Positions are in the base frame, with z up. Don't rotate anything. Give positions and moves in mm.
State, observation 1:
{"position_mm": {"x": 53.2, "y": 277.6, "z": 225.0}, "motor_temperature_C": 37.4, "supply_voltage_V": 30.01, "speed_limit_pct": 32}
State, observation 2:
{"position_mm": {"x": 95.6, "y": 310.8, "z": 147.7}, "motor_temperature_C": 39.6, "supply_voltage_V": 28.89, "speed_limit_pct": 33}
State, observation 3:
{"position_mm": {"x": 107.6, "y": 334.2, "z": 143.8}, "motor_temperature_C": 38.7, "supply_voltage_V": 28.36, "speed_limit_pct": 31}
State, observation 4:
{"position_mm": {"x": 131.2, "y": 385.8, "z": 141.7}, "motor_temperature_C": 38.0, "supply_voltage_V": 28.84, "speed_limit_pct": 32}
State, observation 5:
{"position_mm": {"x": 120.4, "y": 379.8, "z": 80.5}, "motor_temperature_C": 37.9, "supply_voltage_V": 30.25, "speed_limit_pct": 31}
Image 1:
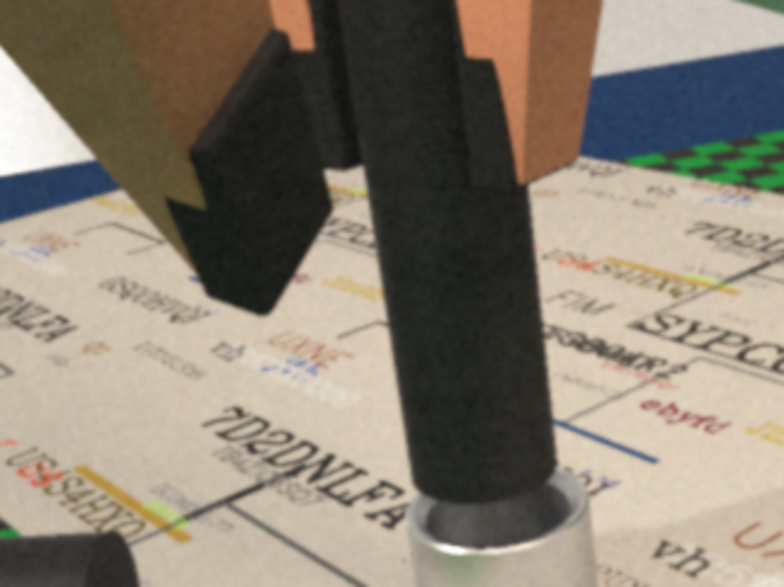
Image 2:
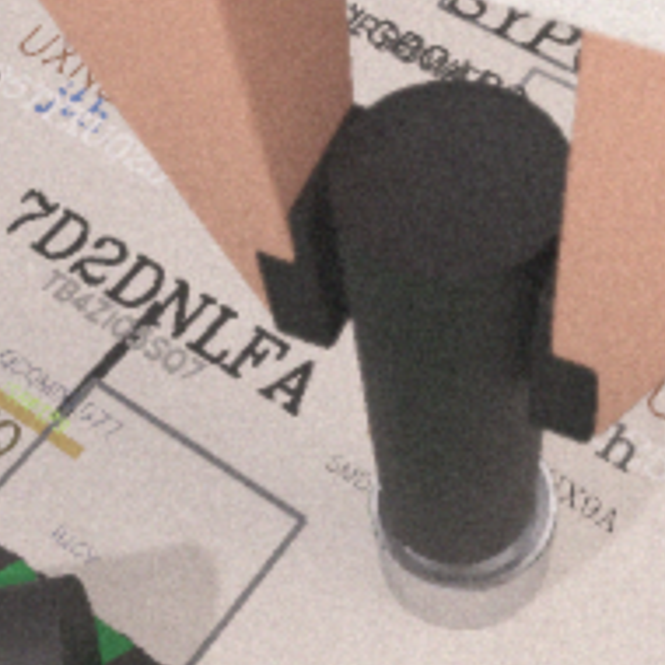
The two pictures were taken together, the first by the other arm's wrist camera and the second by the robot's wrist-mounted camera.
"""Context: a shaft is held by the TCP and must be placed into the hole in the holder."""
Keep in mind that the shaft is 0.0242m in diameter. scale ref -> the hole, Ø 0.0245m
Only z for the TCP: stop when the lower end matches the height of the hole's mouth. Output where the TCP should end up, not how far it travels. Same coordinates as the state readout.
{"x": 120.4, "y": 379.8, "z": 73.2}
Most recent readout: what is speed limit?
31%
